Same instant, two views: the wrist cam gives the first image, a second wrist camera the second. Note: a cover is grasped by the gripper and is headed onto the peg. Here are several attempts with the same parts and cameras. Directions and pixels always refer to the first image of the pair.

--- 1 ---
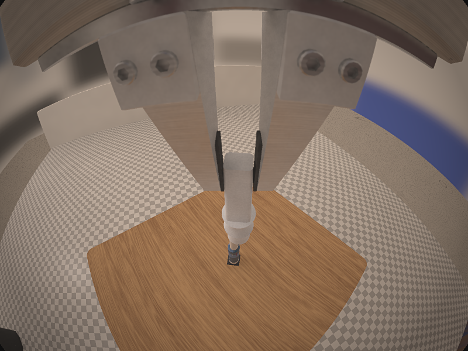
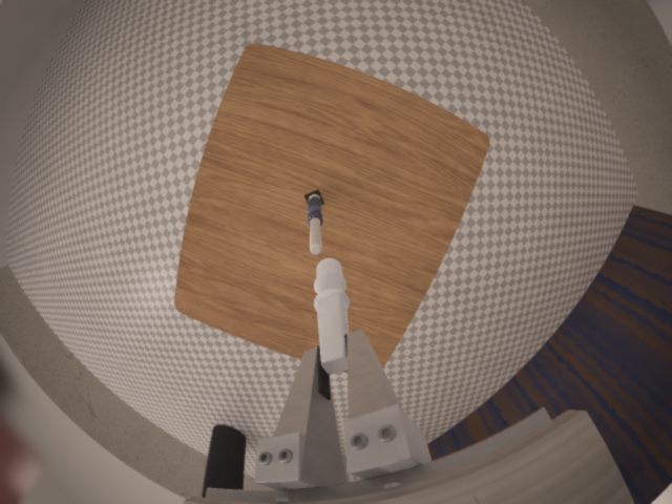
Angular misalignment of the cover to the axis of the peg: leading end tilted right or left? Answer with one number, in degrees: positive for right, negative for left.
+1

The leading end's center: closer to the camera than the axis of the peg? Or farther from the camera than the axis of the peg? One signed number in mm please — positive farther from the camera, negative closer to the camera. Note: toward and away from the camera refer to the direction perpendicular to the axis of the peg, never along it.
-10

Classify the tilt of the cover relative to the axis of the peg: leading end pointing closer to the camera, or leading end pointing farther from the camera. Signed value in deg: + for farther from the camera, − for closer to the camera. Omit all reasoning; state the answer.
0
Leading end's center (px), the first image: (238, 234)
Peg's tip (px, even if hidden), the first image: (233, 228)

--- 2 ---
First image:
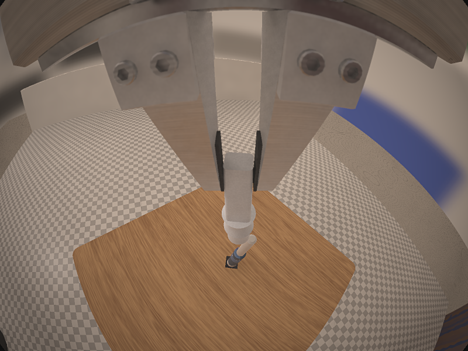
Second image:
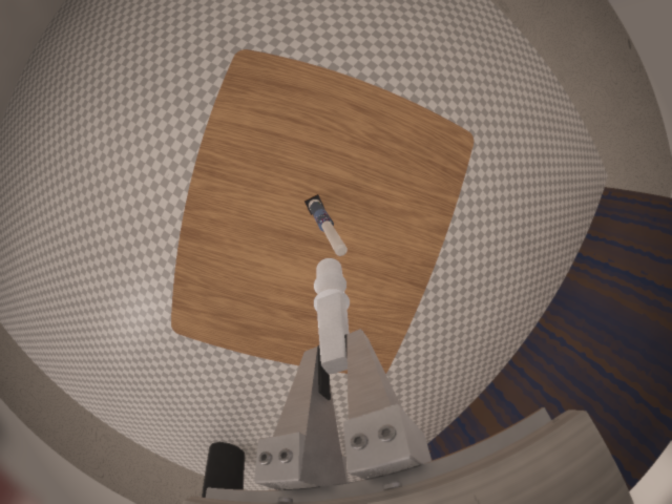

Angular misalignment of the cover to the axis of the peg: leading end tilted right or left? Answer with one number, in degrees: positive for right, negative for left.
+9

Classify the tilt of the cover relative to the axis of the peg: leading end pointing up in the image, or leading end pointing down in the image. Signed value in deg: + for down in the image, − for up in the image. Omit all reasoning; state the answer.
+2
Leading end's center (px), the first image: (238, 234)
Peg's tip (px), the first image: (252, 238)

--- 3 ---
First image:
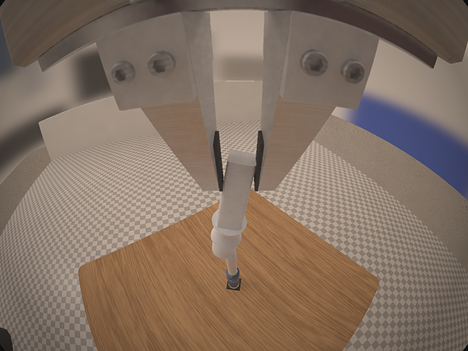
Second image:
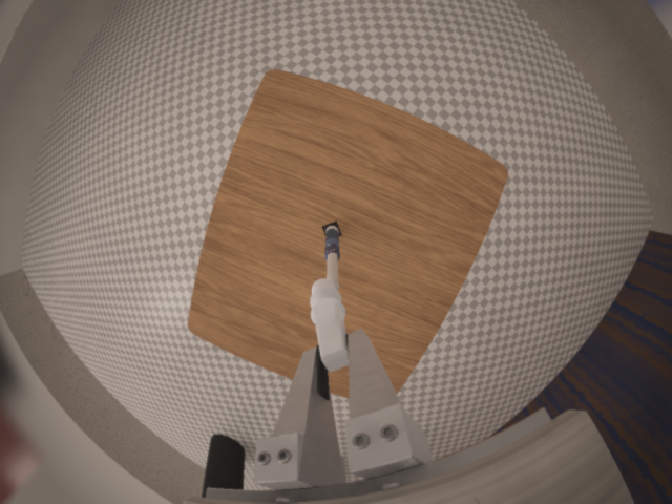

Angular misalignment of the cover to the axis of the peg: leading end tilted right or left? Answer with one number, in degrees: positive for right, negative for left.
-9

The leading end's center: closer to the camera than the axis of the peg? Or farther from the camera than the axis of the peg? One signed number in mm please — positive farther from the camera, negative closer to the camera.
+4

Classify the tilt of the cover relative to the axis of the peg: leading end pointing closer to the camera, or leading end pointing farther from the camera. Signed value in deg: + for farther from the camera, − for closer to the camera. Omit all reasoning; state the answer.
-3
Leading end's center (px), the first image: (223, 248)
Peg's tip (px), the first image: (230, 253)

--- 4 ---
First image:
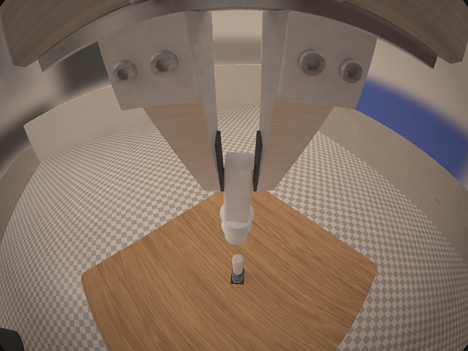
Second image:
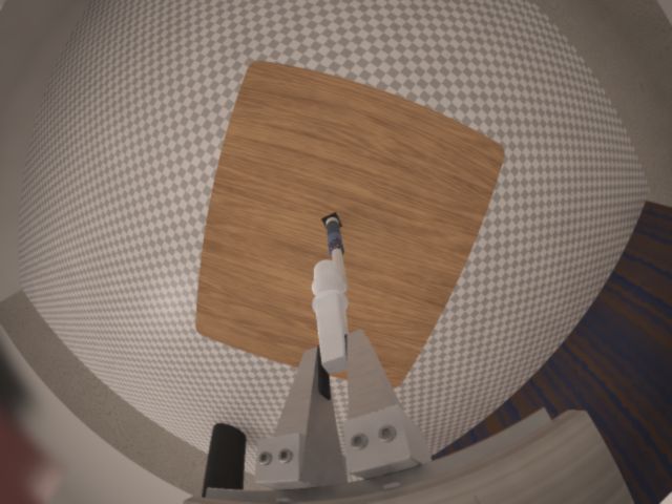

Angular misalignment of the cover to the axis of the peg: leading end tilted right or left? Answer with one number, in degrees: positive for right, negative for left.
-1

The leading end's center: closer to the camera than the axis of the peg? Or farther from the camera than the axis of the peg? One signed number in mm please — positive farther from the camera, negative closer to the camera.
+19

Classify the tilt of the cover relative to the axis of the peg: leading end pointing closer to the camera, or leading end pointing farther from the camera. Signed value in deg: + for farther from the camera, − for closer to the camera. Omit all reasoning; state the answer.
0
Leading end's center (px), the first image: (235, 234)
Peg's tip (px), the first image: (238, 259)
